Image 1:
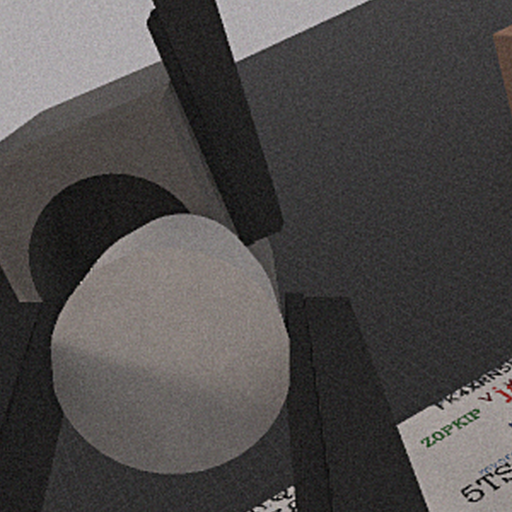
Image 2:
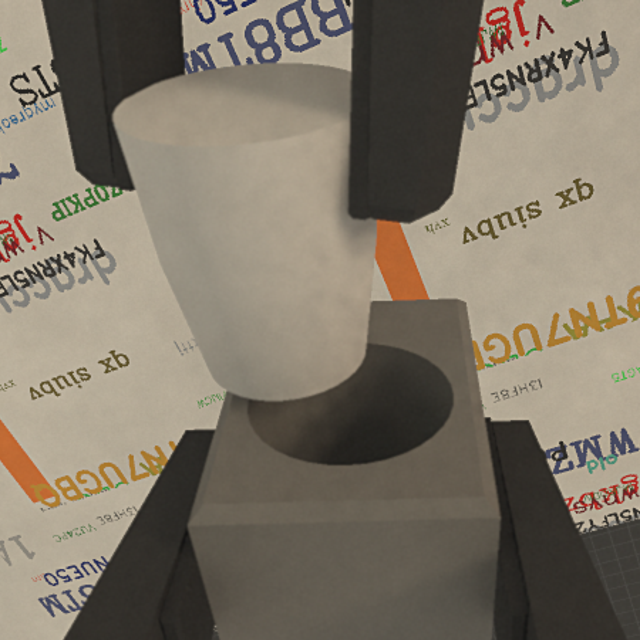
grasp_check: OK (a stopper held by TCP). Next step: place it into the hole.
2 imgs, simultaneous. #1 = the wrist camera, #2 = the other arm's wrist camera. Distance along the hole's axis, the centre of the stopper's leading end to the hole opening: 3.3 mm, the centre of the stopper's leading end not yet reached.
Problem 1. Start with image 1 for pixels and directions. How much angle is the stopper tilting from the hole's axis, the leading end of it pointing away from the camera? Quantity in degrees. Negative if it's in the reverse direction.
2
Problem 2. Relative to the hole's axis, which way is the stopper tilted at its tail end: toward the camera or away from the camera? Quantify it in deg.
Toward, 2 degrees
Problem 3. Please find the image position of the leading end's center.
(184, 283)
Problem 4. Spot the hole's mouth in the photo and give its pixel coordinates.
(117, 261)
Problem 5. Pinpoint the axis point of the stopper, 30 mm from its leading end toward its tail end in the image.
(171, 362)
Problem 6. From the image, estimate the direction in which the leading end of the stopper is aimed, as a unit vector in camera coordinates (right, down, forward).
[-0.01, -0.29, 0.96]
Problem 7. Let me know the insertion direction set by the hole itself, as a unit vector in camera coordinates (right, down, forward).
[-0.01, -0.33, 0.95]
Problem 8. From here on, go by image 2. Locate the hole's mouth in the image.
(350, 398)
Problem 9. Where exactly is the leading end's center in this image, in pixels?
(287, 352)
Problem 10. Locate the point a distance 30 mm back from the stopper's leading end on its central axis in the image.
(246, 107)
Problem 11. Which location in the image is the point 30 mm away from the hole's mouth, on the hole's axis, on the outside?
(329, 152)
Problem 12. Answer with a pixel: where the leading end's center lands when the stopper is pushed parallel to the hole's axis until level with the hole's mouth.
(290, 373)
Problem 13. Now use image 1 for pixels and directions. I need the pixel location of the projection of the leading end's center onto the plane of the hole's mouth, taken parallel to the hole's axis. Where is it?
(185, 276)
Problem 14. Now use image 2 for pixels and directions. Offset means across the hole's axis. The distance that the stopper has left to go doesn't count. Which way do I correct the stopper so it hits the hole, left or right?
right
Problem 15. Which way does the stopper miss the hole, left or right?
left
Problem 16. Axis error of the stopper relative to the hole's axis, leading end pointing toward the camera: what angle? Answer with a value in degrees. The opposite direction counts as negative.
-2
